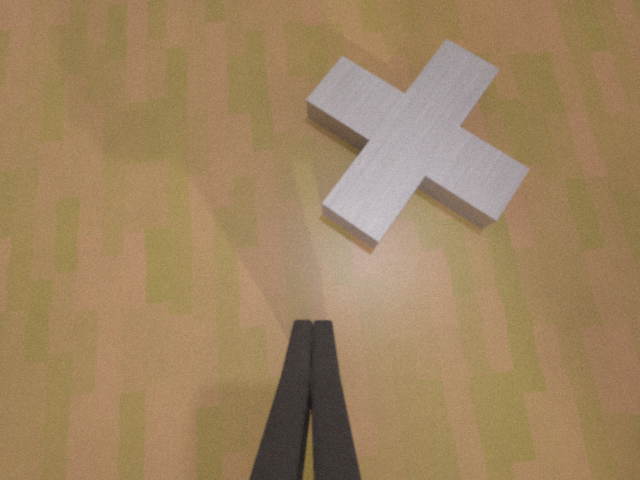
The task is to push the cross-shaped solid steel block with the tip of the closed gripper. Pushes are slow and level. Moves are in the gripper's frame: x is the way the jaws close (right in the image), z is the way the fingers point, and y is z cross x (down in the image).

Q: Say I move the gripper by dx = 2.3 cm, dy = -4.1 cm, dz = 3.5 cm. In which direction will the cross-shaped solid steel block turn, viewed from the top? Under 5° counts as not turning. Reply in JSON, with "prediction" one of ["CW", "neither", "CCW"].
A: {"prediction": "neither"}

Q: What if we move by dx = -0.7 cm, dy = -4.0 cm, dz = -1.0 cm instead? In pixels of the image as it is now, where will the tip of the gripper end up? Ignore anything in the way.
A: [289, 261]

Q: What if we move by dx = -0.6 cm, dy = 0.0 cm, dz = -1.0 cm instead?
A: [296, 360]

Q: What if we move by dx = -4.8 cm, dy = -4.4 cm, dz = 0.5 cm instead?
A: [170, 228]
